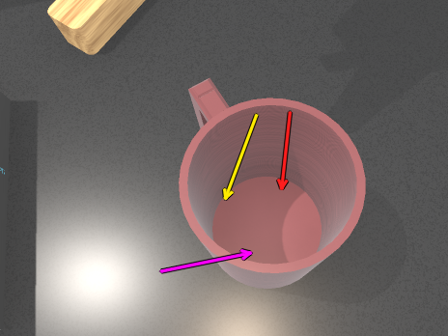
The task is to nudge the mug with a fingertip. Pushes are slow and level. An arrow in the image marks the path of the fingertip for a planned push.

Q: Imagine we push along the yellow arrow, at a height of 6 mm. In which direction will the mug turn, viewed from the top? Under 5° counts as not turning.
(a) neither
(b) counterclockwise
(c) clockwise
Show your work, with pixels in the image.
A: The push goes from (256, 115) to (225, 198).
In the image, it goes mostly down.
The center of mass is at (262, 204). Projected to the push's height, it's at (261, 218).
The push's line passes left of the center of mass.
Pushing down, left of the center of mass, turns it counterclockwise.
Answer: b
